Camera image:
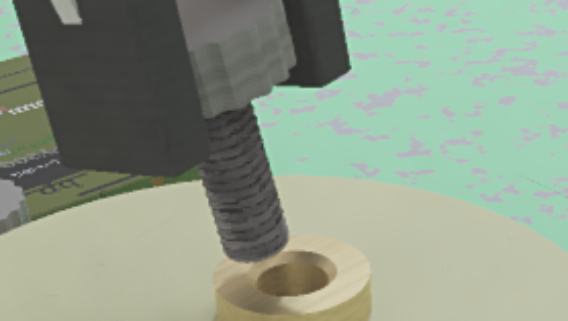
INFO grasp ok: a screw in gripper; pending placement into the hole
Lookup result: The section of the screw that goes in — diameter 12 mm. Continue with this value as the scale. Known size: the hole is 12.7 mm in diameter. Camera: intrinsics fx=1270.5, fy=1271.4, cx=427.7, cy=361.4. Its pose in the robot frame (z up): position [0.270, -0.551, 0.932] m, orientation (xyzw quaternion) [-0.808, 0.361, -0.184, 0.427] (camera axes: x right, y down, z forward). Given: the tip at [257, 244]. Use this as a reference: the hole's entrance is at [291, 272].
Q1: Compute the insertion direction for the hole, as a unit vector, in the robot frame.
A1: [0.00, 0.00, -1.00]
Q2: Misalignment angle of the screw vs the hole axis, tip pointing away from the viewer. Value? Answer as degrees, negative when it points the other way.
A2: 3
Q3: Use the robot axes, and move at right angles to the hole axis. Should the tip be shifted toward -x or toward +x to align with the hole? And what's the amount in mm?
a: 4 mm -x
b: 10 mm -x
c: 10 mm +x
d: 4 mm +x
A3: d
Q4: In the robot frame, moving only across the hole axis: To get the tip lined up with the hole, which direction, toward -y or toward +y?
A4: -y
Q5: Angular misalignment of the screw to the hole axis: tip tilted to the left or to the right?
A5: right
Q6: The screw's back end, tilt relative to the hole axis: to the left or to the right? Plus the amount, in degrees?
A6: 9° left
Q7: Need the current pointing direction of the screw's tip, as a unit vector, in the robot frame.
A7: [0.16, -0.06, -0.98]
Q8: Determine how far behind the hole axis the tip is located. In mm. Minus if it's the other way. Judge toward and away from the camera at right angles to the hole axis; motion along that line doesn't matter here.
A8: 1
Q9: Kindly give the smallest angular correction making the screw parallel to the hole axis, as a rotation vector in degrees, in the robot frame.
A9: [3, 9, 0]
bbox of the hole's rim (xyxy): [255, 254, 327, 291]
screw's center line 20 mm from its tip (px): [227, 144]
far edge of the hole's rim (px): [289, 255]
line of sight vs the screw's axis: 58°
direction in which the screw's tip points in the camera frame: [0.16, 0.76, 0.63]
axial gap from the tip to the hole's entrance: 6 mm
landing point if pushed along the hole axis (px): [260, 272]
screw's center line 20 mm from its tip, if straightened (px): [246, 137]
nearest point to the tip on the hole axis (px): [289, 244]
